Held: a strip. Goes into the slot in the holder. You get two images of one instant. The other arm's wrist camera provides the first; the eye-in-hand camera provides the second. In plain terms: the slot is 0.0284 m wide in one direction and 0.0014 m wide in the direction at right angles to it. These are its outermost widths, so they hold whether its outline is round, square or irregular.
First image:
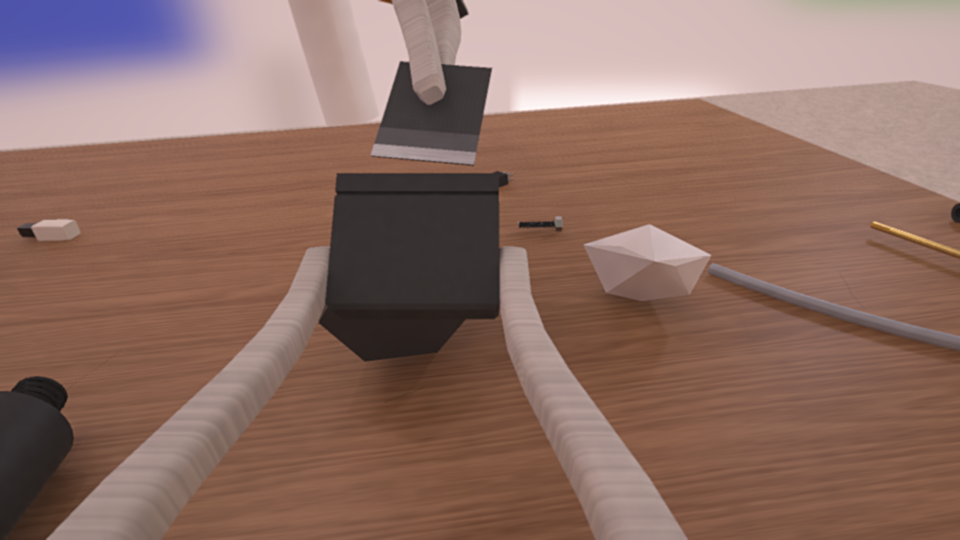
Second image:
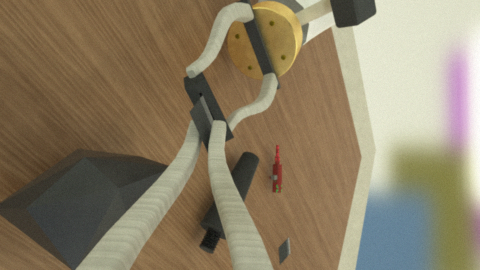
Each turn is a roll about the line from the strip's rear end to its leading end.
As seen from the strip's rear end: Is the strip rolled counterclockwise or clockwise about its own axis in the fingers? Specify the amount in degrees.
Counterclockwise, 23°
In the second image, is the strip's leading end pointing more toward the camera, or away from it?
Away
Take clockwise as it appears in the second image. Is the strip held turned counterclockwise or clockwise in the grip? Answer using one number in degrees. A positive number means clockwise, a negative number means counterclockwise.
-23
